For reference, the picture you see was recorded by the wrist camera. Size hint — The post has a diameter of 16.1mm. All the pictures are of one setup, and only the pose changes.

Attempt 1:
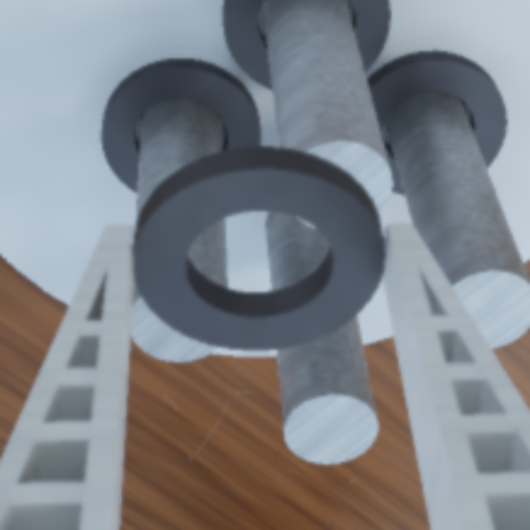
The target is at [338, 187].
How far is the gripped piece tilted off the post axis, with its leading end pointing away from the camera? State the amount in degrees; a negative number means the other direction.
-8
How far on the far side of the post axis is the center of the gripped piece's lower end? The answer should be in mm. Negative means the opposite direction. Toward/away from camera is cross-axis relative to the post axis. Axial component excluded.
-9.3
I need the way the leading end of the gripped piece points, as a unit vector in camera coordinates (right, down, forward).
[-0.05, -0.64, 0.76]
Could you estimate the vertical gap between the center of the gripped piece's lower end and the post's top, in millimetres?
23.6 mm

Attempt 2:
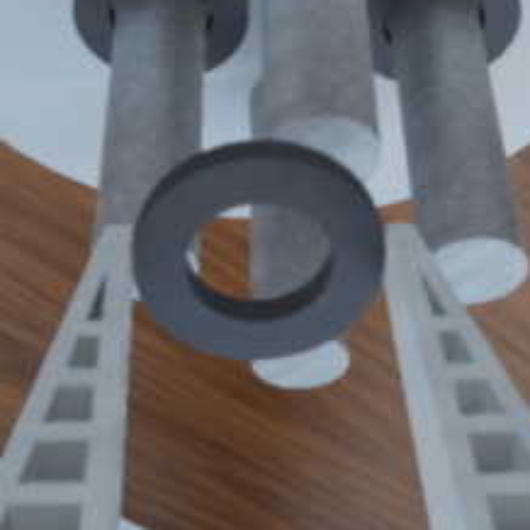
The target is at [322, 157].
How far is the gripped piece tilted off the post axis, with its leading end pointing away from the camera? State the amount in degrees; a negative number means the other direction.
+14
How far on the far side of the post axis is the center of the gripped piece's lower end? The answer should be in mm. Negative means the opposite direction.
+1.8
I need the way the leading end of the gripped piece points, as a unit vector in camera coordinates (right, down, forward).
[-0.06, -0.55, 0.84]
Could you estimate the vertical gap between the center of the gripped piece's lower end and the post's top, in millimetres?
12.9 mm

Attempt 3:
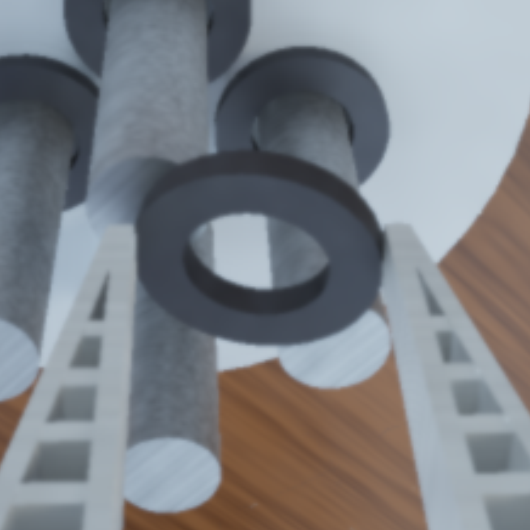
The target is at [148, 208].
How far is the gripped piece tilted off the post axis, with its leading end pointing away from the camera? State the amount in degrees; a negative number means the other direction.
-10
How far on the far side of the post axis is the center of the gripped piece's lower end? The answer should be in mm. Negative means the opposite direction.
+2.4
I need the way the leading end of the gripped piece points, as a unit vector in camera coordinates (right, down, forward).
[0.12, -0.68, 0.72]
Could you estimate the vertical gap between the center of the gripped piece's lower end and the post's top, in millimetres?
4.0 mm

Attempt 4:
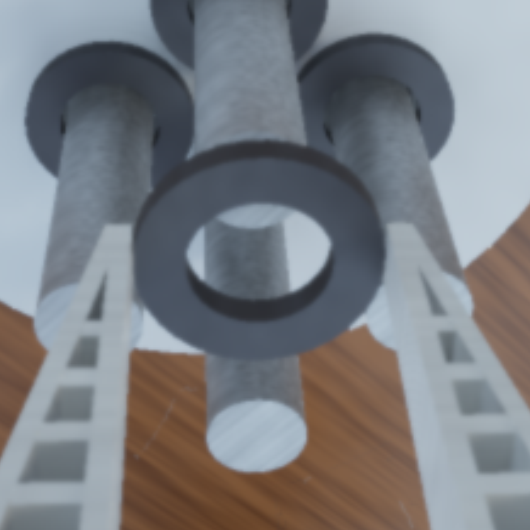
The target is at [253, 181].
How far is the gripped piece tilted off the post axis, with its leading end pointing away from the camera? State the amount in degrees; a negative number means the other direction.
0
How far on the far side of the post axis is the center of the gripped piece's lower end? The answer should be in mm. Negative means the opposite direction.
0.0
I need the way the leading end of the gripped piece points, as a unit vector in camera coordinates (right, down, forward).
[-0.06, -0.55, 0.84]
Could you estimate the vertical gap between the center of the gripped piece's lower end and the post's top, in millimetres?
14.4 mm
